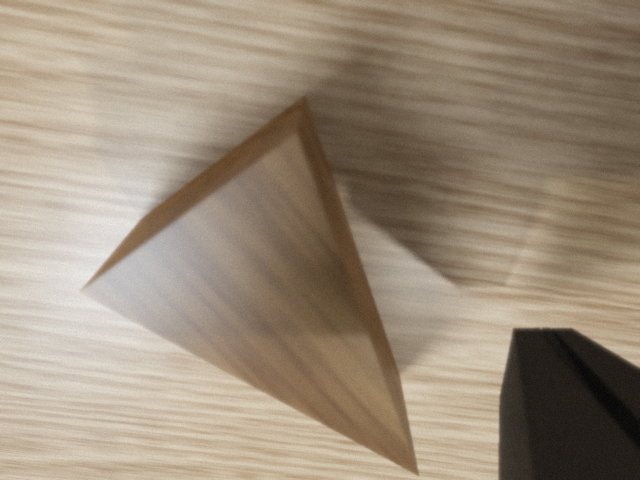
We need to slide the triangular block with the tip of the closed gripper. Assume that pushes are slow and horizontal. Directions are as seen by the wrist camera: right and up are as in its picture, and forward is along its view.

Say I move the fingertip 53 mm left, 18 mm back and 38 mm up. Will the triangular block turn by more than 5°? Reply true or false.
true

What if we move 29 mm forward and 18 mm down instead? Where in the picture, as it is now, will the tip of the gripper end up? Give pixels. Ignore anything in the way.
(482, 402)

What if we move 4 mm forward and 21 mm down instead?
(524, 462)
